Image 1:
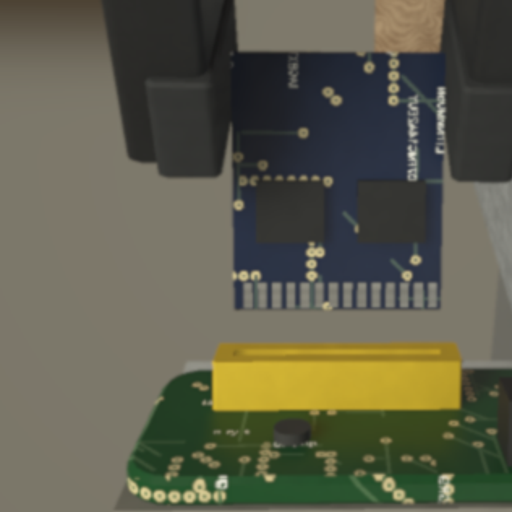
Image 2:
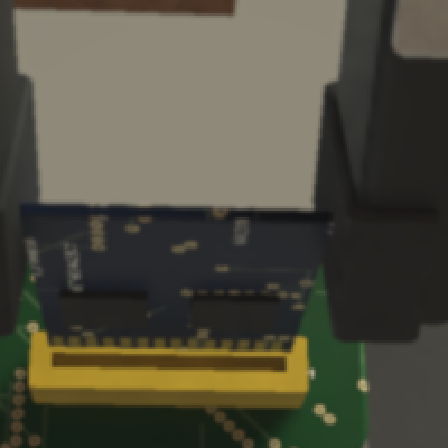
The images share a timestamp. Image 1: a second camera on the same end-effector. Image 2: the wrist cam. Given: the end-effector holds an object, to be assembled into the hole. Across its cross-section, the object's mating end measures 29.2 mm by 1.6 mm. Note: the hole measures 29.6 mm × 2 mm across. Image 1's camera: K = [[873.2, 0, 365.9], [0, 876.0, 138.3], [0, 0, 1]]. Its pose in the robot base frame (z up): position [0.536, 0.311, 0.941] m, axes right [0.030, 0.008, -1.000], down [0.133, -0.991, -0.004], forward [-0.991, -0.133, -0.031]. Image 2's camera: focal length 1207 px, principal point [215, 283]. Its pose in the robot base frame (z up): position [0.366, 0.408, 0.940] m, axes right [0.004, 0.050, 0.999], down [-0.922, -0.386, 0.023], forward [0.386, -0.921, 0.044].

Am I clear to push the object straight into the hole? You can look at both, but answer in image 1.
Yes. It's lined up and straight, so slide it straight in.
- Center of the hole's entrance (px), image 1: [338, 351]
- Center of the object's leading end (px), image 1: [337, 308]
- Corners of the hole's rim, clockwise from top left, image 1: [235, 349], [440, 349], [441, 354], [233, 354]
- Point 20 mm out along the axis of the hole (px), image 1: [338, 214]
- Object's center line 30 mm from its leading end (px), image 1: [338, 97]
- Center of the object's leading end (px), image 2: [170, 344]
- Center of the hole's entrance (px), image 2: [169, 361]
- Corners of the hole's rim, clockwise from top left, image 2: [51, 351], [286, 356], [286, 371], [50, 366]
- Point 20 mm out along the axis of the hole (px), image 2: [172, 302]
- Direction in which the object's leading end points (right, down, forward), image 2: [-0.05, 0.39, 0.92]
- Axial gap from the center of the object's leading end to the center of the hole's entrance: 6.5 mm
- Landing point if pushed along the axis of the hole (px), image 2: [170, 361]
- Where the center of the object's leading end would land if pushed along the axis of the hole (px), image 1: [337, 352]
